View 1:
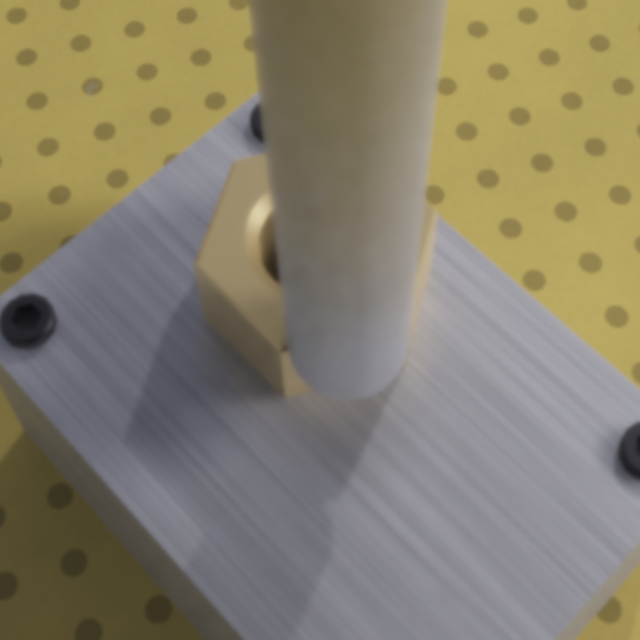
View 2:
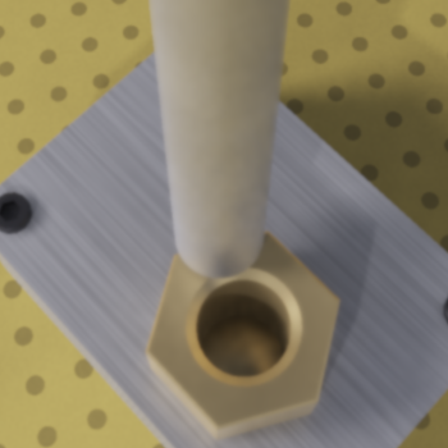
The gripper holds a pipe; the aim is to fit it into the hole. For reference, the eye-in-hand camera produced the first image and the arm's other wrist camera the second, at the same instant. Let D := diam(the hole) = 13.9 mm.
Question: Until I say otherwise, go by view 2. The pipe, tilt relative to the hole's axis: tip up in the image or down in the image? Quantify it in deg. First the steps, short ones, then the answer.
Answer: Tip at [219, 235]
50 mm back along its center line: [219, 71]
If it were straight, that would be at [218, 100]
The difference has a component of 29.9 px up in the image
At about 8.58 px/mm, that's 29.9 / 8.58 = 3.5 mm
Its back end leans asin(3.5 / 50) = 4° that way, so its tip points down in the image
Answer: Down, 4°
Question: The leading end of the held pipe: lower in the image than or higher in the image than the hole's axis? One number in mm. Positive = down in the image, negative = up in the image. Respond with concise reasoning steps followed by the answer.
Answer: Tip at [219, 235], hole at [243, 325]
Gap along the axis ≈ 0.6 mm
Pushed straight in, it lands at [219, 236]
Its miss has a component of 88.9 px up in the image
Scale that way ≈ 6.81 px/mm
Offset = 88.9 / 6.81 = 13.1 mm
Answer: -13.1
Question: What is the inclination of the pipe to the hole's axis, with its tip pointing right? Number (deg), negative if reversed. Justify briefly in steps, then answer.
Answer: Tip at [219, 235]
50 mm back along its center line: [219, 71]
If it were straight, that would be at [218, 100]
The difference has a component of 0.5 px right
At about 9.42 px/mm, that's 0.5 / 9.42 = 0.1 mm
Its back end leans asin(0.1 / 50) = 0° that way
Answer: 0
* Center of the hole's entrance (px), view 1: [317, 236]
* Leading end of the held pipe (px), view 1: [347, 340]
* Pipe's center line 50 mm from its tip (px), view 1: [347, 123]
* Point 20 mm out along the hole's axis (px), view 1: [314, 146]
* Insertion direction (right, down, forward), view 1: [0.00, 0.58, 0.81]
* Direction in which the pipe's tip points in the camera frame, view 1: [0.00, 0.53, 0.85]
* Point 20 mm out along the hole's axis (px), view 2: [247, 293]
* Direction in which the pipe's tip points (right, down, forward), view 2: [0.00, 0.53, 0.85]
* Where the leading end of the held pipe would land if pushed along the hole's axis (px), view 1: [347, 342]
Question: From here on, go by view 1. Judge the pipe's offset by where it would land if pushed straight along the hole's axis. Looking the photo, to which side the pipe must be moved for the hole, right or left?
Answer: Left
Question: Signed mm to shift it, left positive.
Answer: 3.2 mm
